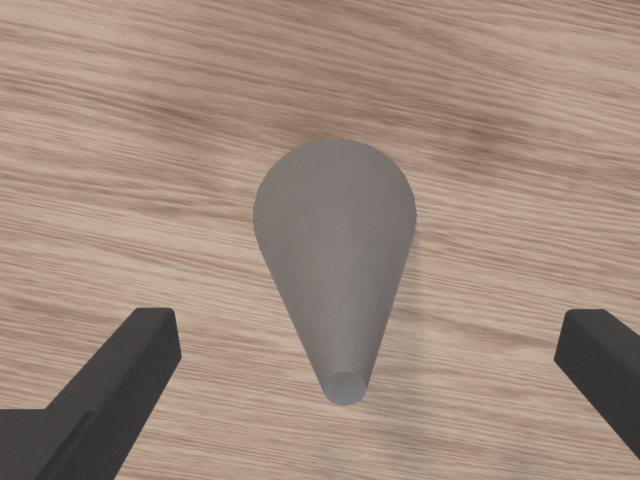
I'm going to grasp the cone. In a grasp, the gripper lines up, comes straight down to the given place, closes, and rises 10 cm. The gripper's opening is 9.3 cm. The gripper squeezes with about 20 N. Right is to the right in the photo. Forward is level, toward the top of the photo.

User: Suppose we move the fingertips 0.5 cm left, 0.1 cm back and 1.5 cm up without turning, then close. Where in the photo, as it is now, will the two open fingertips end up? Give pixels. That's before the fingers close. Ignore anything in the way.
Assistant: (132, 380) and (576, 383)

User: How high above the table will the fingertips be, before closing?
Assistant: 10.2 cm

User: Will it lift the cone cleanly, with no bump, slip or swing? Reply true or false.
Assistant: true
